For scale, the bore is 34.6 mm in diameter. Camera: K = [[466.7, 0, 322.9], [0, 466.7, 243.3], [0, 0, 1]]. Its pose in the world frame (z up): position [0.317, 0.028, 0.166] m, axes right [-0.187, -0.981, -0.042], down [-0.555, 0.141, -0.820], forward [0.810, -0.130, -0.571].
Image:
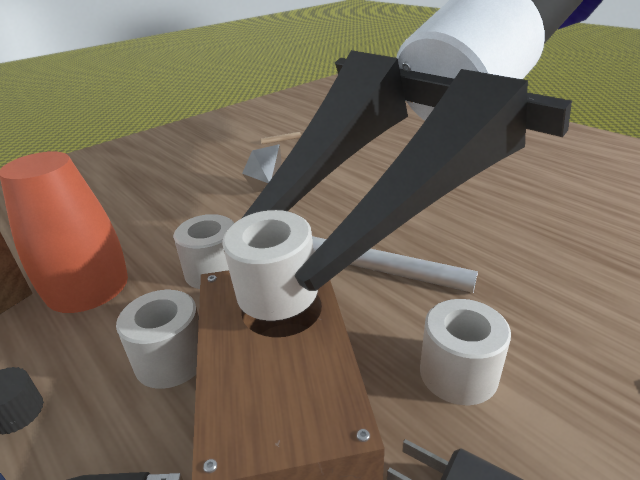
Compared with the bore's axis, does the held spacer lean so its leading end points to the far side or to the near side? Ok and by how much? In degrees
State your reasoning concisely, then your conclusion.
If it were straight, the held spacer would be seen about 50° from end-on
It's seen about 48° from end-on
Its top leans 50 - 48 = 2° to the near side, so its leading end points to the far side
So: far side, 2°
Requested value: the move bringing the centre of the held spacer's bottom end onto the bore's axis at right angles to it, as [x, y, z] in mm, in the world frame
[-1.7, -0.9, 0.0]
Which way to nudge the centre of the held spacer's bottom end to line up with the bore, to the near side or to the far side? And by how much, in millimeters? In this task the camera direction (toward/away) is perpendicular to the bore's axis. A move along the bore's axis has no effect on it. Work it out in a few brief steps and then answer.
Leading end at (277,290), bore at (281,307)
Gap along the axis ≈ 8.5 mm
Pushed straight in, it lands at (279,305)
Its miss has a component of 2.7 px to the far side
Scale that way ≈ 1.56 px/mm
Offset = 2.7 / 1.56 = 1.7 mm
So: near side, 1.7 mm
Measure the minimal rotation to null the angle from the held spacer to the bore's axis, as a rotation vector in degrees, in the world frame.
[2, 2, 0]
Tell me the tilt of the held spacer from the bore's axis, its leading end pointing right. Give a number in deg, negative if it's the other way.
+2
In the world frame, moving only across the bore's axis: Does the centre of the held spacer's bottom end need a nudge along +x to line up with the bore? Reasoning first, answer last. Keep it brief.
Move right ≈ 0.9 mm, along [-0.03, -1.00, 0.00]
Move to the far side ≈ -1.7 mm, along [1.00, -0.03, 0.00]
x: 0.9 × -0.03 + -1.7 × 1.0 = -1.7 mm
So: no
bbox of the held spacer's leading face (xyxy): [236, 264, 317, 320]
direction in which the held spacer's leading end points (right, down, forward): [0.08, 0.79, 0.60]
